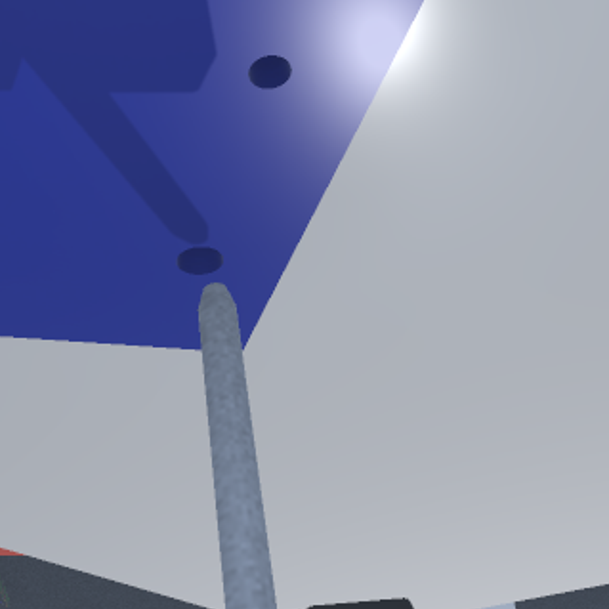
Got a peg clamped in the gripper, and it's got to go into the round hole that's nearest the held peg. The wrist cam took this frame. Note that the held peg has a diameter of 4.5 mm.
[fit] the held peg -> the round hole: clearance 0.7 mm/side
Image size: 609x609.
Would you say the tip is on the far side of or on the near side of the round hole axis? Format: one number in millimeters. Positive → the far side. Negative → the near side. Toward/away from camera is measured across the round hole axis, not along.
-1.1

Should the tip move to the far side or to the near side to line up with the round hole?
far side
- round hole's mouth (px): (200, 261)
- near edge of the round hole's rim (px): (198, 246)
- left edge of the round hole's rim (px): (176, 262)
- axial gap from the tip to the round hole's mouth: 5.1 mm
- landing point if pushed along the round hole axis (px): (212, 254)
